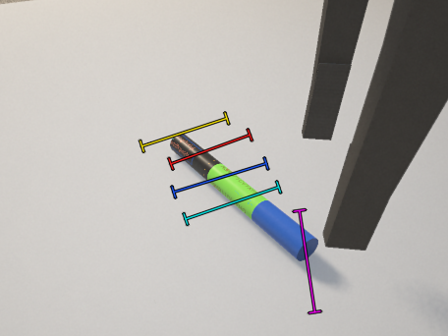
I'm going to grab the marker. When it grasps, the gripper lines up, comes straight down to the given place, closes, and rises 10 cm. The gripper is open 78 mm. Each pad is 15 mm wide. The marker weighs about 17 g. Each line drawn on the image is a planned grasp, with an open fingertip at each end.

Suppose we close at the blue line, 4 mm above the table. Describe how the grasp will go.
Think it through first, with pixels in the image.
Open fingertips: (173, 192) and (266, 163)
Way in: clear.
The fingers overlap it by 12 mm from their tips.
Width at the pads: 15 mm
Once gripped, the pads press on it head-on.
Weight: about 17 g
Center of mass: (232, 187), 19 mm horizontally from the middle of where it's gripped
The pads can hold that.
Answer: It's held firmly, and lifts cleanly.
